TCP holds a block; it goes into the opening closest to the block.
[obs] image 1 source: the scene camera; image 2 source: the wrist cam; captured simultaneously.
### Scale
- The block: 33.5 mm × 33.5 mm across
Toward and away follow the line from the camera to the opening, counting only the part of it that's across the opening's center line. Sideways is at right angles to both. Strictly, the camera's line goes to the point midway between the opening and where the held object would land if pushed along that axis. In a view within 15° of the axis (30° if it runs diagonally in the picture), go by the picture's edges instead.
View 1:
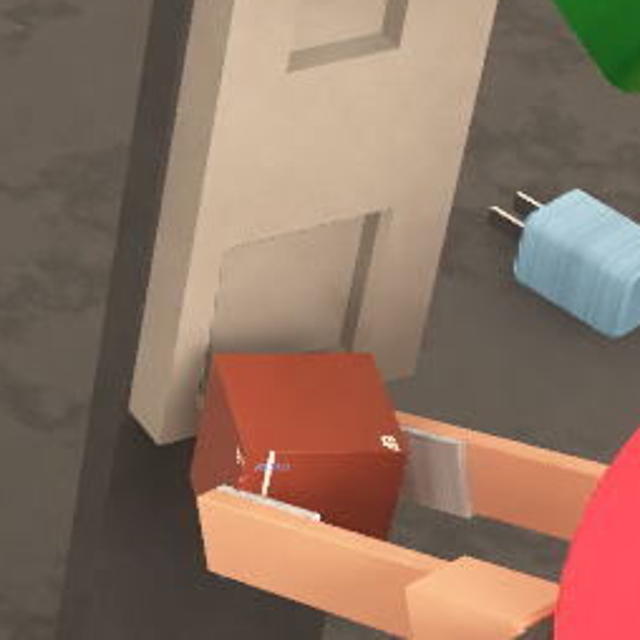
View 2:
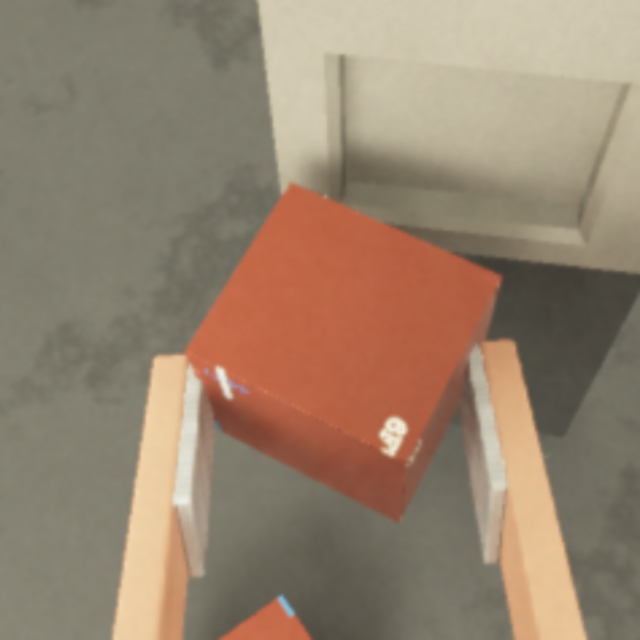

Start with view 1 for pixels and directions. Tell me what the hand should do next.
Swing the block's tail end 16° right and 12° away from the camera, pivoting on its leading end. Shift the block 17.3 mm right and 5.7 mm towards the camera. Then slide it straight in.
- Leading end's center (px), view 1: [279, 414]
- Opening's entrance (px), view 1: [294, 309]
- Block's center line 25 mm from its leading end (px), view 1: [307, 498]
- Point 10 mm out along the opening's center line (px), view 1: [320, 337]
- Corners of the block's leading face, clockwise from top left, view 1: [213, 353], [371, 352], [342, 473], [189, 475]
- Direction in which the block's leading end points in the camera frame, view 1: [-0.12, -0.54, 0.83]
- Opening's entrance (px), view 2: [469, 159]
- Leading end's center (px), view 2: [391, 279]
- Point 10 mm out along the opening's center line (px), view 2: [463, 217]
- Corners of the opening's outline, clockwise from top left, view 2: [336, 62], [632, 92], [577, 239], [340, 213]
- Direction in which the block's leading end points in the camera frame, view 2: [0.47, -0.81, 0.36]
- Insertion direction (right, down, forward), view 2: [0.14, -0.89, 0.44]
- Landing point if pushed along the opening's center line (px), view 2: [400, 206]
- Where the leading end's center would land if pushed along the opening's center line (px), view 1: [245, 376]
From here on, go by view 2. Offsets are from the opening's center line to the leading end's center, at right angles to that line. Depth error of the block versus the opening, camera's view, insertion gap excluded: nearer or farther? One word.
farther
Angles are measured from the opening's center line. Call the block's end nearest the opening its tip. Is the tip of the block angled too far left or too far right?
Too far right
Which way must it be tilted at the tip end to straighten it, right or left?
left
